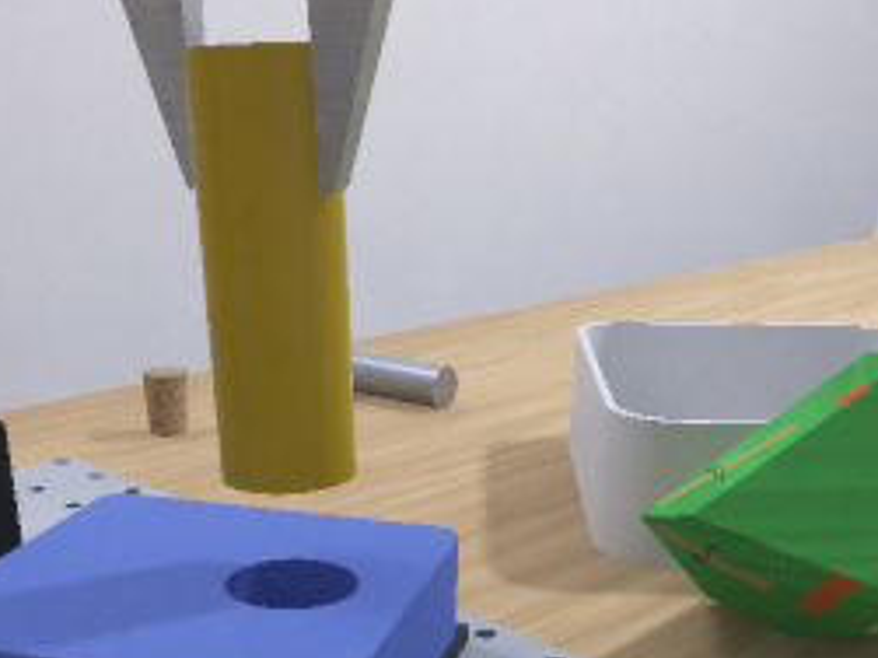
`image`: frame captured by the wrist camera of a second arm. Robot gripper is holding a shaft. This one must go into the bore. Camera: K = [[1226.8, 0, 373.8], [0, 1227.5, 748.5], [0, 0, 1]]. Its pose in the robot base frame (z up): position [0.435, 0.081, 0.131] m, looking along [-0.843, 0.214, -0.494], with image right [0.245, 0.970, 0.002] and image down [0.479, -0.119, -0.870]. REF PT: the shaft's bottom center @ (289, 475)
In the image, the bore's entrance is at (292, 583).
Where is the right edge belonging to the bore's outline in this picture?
(359, 581)
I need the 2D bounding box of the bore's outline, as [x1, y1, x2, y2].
[224, 559, 359, 609]
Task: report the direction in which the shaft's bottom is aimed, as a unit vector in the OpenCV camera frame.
[0.03, 0.88, 0.47]
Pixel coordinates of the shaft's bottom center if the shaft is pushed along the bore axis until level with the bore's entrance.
(292, 566)
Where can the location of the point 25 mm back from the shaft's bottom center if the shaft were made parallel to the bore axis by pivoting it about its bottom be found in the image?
(285, 356)
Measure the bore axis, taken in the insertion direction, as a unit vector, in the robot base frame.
[0.00, 0.00, -1.00]
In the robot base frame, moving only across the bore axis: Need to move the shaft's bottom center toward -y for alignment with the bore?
Yes
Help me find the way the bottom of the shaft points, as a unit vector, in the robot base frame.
[0.03, 0.03, -1.00]
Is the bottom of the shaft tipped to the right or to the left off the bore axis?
Right
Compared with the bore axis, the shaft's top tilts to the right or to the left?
Left
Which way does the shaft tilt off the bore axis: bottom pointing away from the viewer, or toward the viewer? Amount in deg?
2 degrees toward
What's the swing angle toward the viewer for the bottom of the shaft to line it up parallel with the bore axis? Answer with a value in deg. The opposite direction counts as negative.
-2
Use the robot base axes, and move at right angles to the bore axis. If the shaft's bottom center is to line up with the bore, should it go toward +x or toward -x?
+x
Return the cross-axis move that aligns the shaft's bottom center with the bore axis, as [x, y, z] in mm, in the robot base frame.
[9.8, -1.9, 0.0]
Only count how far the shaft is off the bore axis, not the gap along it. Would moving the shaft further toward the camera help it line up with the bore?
Yes
